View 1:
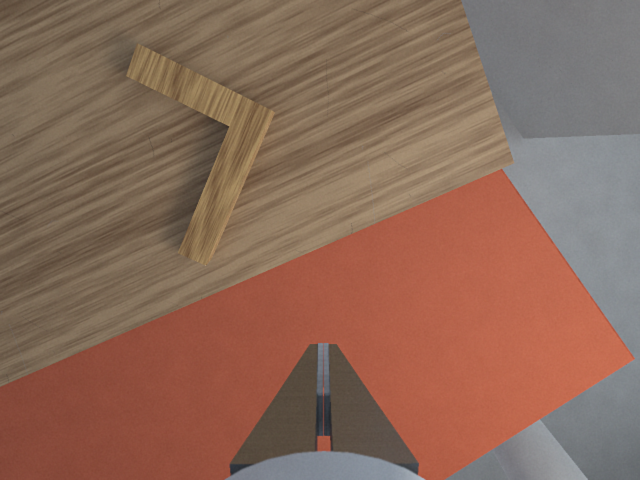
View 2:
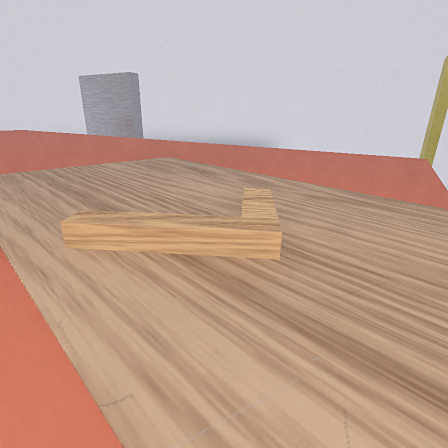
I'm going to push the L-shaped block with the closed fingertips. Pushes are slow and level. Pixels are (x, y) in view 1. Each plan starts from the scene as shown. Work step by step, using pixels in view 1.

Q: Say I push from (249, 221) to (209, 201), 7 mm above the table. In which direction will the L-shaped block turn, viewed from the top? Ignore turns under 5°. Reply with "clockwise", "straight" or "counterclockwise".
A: Center of mass: (211, 148)
Looking along the push, its line passes 36 mm left of the center of mass.
Pushing on the left turns it clockwise.
Answer: clockwise

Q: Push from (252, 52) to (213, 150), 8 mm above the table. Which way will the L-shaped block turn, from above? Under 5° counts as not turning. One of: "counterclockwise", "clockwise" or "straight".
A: Center of mass: (211, 148)
Looking along the push, its line passes 1 mm left of the center of mass.
That leaves almost no lever to turn it.
Answer: straight

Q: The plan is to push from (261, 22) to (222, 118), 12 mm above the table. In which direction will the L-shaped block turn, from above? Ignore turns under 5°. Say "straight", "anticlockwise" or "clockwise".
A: Center of mass: (211, 148)
The line of the push goes through the center of mass.
That leaves almost no lever to turn it.
Answer: straight

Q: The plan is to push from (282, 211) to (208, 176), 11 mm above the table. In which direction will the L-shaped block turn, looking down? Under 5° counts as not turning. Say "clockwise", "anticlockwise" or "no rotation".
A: Center of mass: (211, 148)
Looking along the push, its line passes 19 mm left of the center of mass.
Pushing on the left turns it clockwise.
Answer: clockwise

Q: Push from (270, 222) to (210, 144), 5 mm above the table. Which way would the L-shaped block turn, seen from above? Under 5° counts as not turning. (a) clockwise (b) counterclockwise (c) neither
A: Center of mass: (211, 148)
Looking along the push, its line passes 1 mm right of the center of mass.
That leaves almost no lever to turn it.
Answer: c
